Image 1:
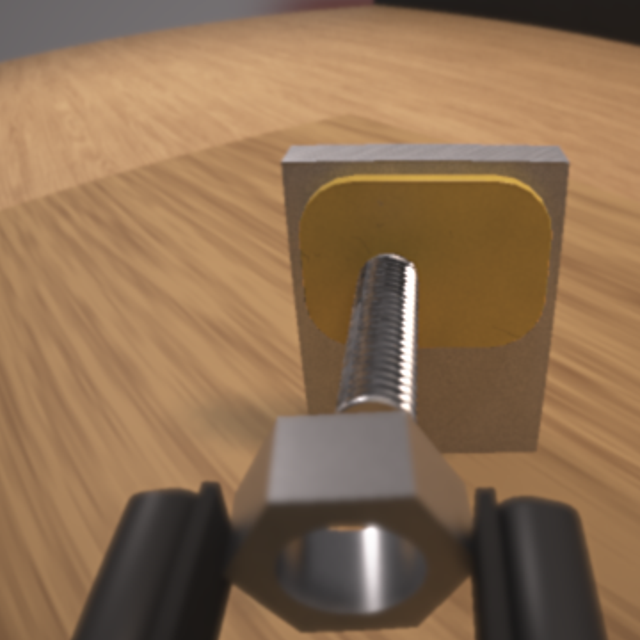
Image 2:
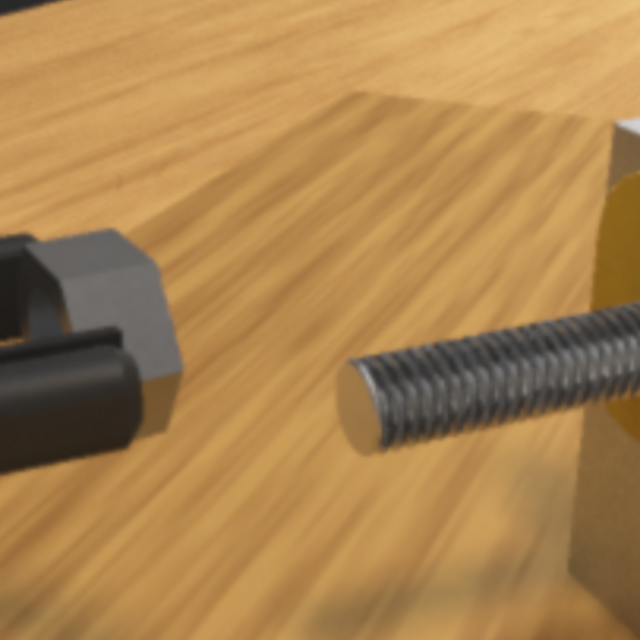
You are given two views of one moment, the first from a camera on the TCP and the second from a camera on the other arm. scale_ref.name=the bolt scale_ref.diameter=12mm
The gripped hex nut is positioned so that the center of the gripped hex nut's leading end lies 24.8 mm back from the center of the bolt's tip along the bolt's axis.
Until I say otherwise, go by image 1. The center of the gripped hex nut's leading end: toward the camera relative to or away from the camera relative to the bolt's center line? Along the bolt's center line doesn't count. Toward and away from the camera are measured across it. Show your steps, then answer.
Image 1: leading end at [349, 488], bolt at [374, 432]
Image 2: leading end at [142, 329], bolt at [354, 408]
Let g be the gap along the axis, d the offset away from image 1's camera, and s the offset to the right in image 1
s ≈ -2.2 mm
In image 1 it looks 5.7 mm out along the axis: 0.66 g + 0.75 d + 0.01 s = 5.7
In image 2 it looks 20.1 mm out along the axis: 0.92 g + 0.24 d - 0.31 s = 20.1
Solving: g = 24.8 mm, d = -14.2 mm
Answer: Toward
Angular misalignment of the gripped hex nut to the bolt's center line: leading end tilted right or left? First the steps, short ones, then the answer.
Leading end at [349, 488]
10 mm back along its center line: [350, 571]
If it were straight, that would be at [339, 571]
The difference has a component of 11.2 px right
At about 11.82 px/mm, that's 11.2 / 11.82 = 0.9 mm
Its rear end leans asin(0.9 / 10) = 5° that way, so its leading end points left
Answer: Left
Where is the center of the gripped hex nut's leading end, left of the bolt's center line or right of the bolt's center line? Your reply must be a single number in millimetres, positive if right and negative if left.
-2.2
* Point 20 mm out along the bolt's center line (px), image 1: [364, 544]
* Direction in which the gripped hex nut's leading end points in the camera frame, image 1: [-0.09, -0.49, 0.87]
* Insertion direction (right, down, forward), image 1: [0.00, -0.49, 0.87]
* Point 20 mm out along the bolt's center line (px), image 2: [192, 443]
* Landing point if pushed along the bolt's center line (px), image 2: [354, 291]
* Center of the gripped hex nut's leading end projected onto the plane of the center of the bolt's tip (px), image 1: [366, 344]
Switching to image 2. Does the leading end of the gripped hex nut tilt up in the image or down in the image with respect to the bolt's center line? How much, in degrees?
Up, 3°
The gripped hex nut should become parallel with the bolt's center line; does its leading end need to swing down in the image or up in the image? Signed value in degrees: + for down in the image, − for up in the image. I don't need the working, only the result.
+3
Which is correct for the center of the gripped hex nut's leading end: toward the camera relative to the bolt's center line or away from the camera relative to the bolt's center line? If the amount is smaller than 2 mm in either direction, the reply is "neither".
Toward
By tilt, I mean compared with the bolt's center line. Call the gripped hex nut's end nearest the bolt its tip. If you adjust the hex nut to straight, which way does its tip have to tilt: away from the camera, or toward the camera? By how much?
Toward the camera, 5 degrees
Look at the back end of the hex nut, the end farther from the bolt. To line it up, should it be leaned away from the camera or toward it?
Away
